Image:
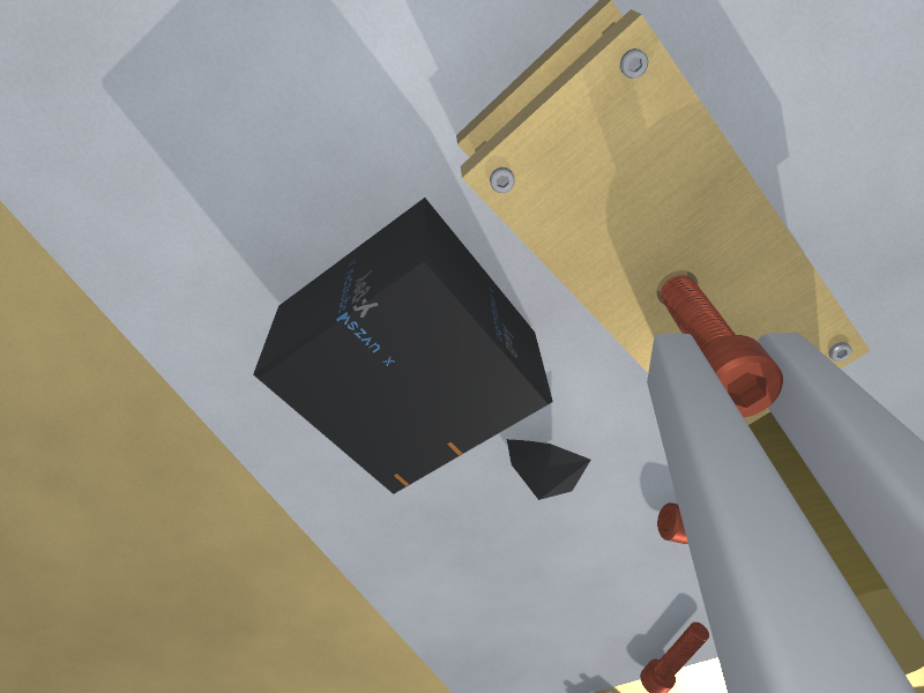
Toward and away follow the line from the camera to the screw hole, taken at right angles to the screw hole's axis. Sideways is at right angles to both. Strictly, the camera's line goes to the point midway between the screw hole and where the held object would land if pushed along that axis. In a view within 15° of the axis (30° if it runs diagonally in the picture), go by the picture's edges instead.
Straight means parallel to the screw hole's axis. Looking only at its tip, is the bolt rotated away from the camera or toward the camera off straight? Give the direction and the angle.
Away from the camera, 5°
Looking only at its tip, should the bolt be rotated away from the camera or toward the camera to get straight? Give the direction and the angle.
Toward the camera, 5°
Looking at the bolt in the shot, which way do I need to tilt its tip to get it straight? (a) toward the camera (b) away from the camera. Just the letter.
a
